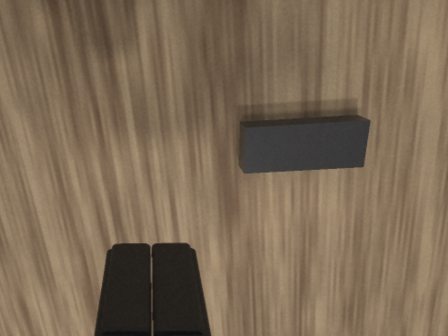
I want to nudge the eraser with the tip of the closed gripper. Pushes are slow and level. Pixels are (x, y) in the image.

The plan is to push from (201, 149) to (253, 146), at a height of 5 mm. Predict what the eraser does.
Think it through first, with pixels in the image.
In the image, it goes mostly right.
The center of mass is at (300, 144).
The push's line passes through the center of mass.
Pushing right, through the center of mass, slides it with almost no turn.
Answer: It slides along with almost no turn.
